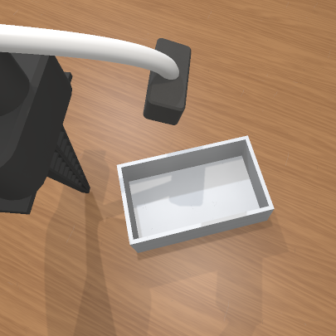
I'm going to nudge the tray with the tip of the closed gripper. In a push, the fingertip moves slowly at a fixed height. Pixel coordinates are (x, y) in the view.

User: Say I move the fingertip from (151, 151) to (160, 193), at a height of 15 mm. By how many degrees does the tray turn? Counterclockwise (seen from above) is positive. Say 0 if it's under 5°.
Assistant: 21

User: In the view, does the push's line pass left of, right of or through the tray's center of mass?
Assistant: Left of it
